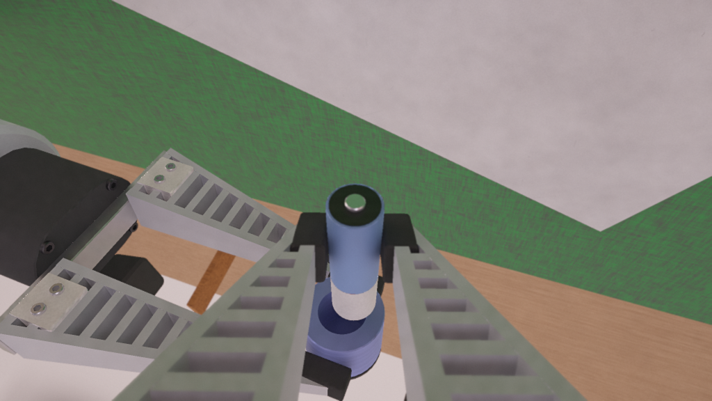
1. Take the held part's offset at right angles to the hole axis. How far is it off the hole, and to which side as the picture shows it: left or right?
3.9 mm to the right
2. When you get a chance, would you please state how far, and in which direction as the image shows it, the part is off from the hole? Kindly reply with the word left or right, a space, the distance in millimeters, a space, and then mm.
right 3.9 mm
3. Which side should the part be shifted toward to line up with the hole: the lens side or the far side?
the far side
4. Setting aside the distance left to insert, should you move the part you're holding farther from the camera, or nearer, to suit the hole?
Farther
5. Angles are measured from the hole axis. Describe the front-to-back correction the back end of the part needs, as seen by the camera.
Leaning away from the camera
